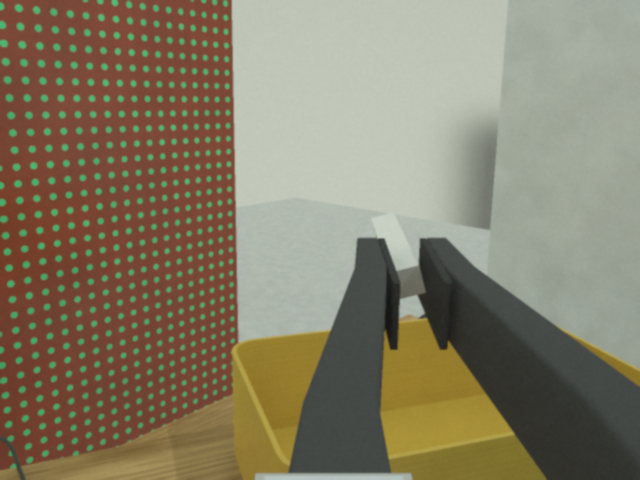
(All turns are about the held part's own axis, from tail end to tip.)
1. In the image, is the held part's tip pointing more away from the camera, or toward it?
away

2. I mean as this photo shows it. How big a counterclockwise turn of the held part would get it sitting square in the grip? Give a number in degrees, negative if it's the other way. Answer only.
-16

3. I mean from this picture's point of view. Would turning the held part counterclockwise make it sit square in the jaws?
no

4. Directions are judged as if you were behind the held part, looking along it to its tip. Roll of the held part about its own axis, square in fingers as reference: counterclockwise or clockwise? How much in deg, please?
counterclockwise, 16 deg

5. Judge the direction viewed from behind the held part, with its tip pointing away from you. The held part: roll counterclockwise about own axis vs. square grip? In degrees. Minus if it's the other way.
16
